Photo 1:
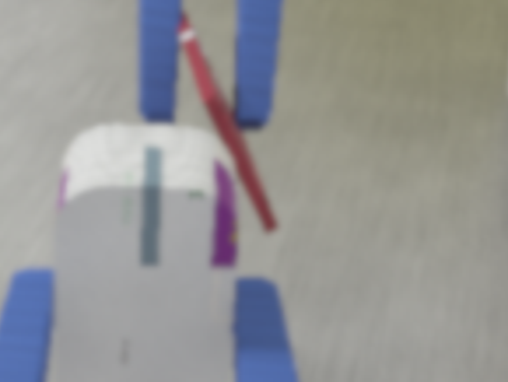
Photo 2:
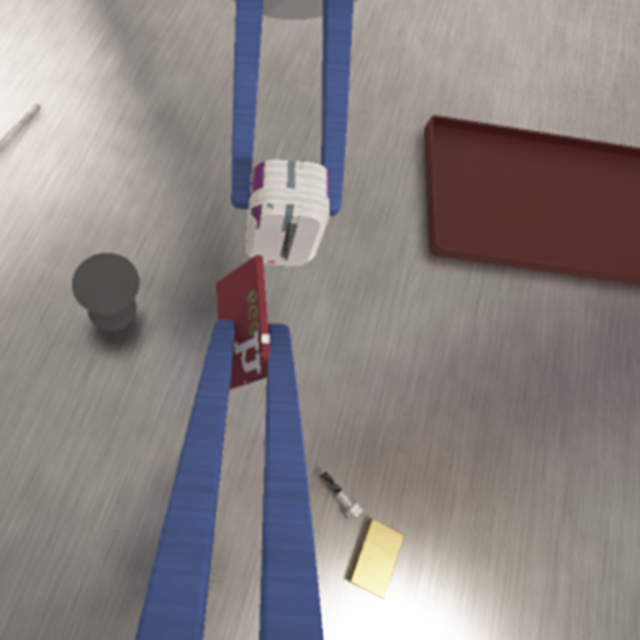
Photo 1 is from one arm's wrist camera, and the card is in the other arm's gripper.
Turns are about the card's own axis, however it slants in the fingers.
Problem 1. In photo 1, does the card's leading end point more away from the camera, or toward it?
Toward

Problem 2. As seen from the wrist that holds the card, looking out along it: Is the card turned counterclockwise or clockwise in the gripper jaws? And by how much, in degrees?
29 deg clockwise

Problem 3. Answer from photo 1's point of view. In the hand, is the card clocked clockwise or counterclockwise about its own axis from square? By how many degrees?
29 deg counterclockwise

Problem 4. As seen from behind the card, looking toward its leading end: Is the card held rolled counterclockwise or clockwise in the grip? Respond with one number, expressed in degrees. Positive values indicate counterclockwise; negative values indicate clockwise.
-29

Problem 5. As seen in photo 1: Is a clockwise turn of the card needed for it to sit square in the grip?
Yes
